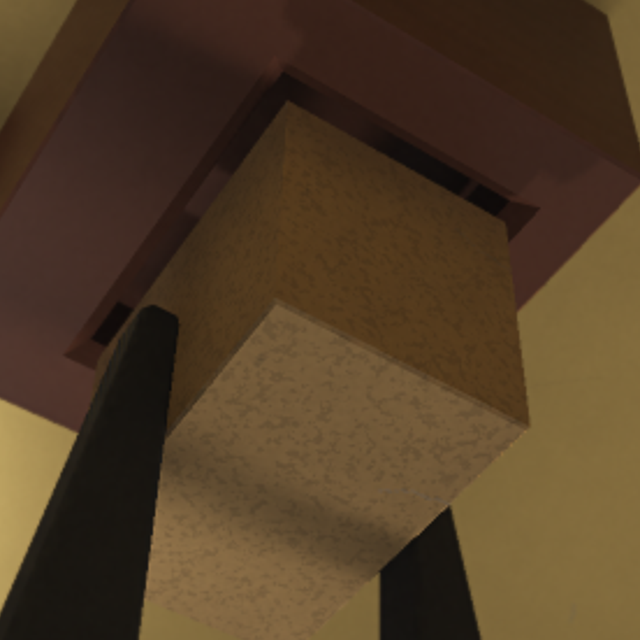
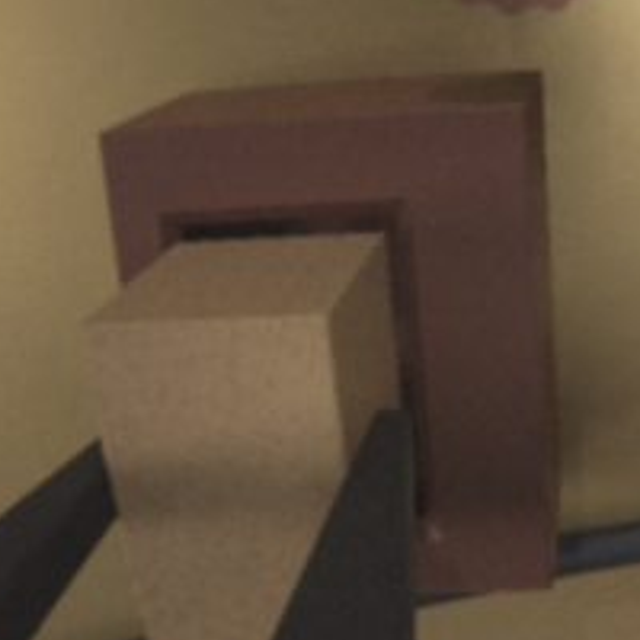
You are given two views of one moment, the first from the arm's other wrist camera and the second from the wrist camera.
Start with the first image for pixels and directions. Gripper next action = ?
It's lined up and straight, so guide it straight in.
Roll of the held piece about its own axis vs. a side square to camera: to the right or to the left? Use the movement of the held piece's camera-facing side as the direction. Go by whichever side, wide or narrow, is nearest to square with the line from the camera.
Right
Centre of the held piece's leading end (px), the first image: (293, 291)
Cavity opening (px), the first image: (290, 285)
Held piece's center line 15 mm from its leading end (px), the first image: (287, 394)
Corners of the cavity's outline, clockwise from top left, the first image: (281, 82), (511, 212), (297, 449), (87, 351)
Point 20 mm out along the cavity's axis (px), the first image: (283, 423)
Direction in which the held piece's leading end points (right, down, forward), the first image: [0.03, -0.67, 0.74]
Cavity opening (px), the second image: (300, 381)
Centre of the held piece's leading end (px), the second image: (298, 390)
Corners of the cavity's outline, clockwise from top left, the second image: (175, 228), (393, 216), (423, 524), (223, 525)
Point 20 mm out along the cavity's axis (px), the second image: (255, 453)
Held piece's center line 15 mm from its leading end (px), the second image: (264, 444)
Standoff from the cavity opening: 1.6 mm
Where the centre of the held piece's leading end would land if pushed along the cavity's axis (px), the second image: (301, 385)
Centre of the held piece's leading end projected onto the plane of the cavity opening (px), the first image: (293, 282)
